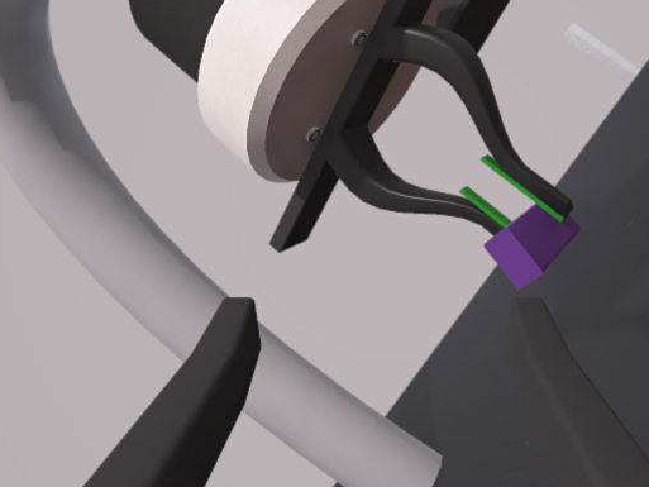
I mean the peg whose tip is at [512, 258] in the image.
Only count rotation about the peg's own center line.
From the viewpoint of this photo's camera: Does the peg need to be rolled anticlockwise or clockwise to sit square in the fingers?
Anticlockwise
